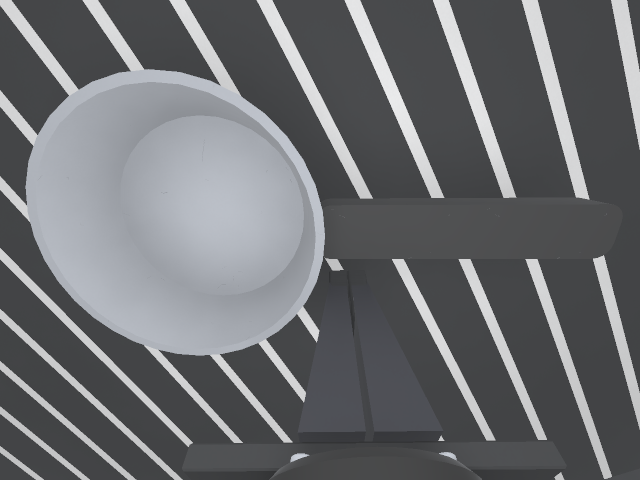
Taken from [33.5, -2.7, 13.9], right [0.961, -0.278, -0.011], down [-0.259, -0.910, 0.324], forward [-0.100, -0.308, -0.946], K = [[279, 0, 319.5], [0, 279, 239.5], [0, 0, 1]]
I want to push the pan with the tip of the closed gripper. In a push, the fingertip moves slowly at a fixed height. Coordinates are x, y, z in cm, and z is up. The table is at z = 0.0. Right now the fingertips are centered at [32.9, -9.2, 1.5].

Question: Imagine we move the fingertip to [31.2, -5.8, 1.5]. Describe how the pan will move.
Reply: It slides, and turns counterclockwise by about 10° (seen from above).

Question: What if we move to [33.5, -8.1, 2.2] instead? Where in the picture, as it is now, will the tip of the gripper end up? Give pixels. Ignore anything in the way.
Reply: [356, 265]

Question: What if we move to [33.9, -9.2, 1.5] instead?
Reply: [367, 276]
